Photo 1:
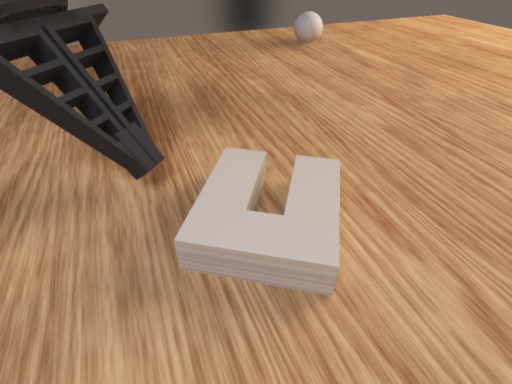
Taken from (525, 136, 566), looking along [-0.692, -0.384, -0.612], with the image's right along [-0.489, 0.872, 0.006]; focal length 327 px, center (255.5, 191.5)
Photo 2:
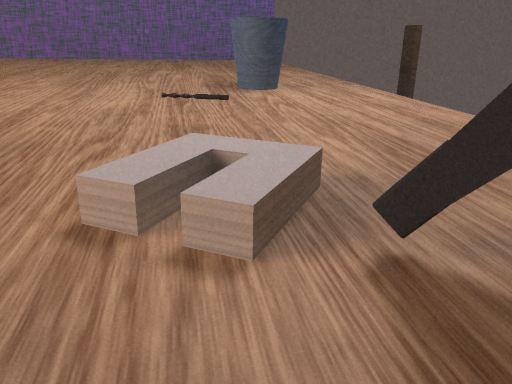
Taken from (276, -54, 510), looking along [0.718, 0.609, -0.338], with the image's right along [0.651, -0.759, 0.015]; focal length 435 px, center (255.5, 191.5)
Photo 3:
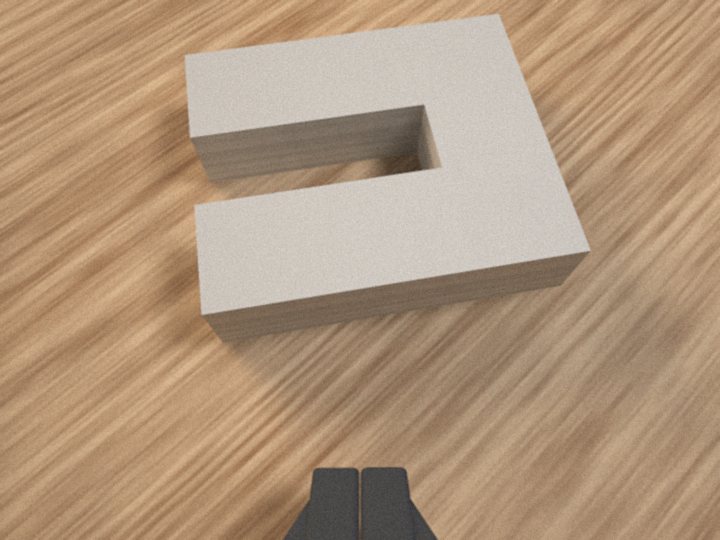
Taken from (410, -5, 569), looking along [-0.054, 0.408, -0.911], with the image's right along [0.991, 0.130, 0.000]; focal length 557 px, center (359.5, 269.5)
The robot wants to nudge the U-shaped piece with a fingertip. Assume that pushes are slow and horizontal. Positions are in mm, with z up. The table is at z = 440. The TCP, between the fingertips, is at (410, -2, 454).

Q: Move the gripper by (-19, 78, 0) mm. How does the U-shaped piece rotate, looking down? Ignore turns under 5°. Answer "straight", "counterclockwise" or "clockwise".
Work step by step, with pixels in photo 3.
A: The push goes from (360, 499) to (324, 151).
In photo 3, it goes mostly up.
The center of mass is at (380, 166). Projected to the push's height, it's at (381, 156).
The push's line passes left of the center of mass.
Pushing up, left of the center of mass, turns it clockwise.
Answer: clockwise
